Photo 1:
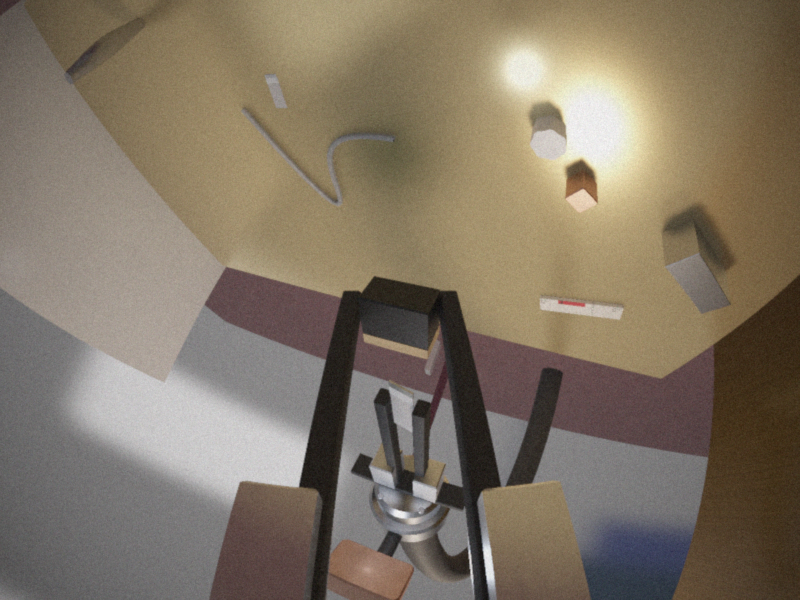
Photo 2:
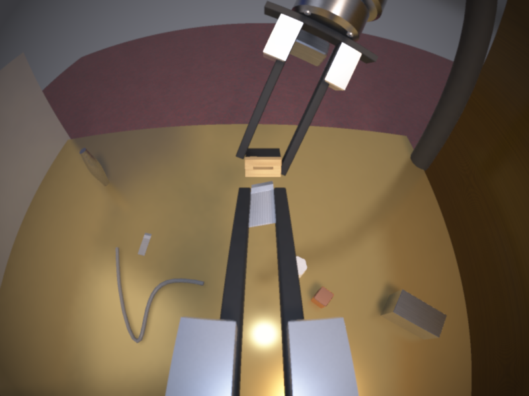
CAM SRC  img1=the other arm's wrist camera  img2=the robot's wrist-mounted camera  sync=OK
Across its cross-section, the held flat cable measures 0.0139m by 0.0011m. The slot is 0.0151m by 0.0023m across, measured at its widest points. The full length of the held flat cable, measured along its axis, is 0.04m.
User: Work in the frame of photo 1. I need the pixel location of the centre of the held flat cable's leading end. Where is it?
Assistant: (400, 387)
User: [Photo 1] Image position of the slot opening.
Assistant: (401, 337)
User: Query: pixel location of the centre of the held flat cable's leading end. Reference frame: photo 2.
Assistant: (262, 183)
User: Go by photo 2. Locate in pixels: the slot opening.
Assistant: (263, 168)
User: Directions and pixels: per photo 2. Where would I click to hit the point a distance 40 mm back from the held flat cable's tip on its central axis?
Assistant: (262, 224)
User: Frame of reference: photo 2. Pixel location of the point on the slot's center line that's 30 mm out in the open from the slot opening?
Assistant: (263, 189)
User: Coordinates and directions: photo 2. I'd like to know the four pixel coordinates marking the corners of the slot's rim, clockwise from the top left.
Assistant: (253, 166), (272, 167), (272, 169), (253, 169)
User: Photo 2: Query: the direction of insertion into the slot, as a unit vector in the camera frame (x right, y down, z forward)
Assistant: [-0.01, -0.56, 0.83]
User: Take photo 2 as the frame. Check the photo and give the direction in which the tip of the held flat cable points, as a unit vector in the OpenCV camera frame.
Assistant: [-0.01, -0.56, 0.83]
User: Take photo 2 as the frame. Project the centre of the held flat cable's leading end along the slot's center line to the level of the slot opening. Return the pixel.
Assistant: (262, 163)
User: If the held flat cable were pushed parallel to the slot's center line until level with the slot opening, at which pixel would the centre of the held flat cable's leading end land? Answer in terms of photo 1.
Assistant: (397, 344)
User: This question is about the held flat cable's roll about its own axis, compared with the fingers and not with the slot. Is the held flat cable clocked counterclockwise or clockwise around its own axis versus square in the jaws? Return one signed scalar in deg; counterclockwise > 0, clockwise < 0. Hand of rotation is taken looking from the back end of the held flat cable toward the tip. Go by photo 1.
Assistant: +13
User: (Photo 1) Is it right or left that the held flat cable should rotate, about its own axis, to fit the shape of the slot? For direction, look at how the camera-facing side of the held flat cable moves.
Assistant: Right
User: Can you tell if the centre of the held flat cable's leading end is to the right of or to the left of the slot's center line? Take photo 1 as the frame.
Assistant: Left
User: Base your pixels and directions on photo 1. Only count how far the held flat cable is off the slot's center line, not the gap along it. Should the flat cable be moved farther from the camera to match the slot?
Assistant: Yes
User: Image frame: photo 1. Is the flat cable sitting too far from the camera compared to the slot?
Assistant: No
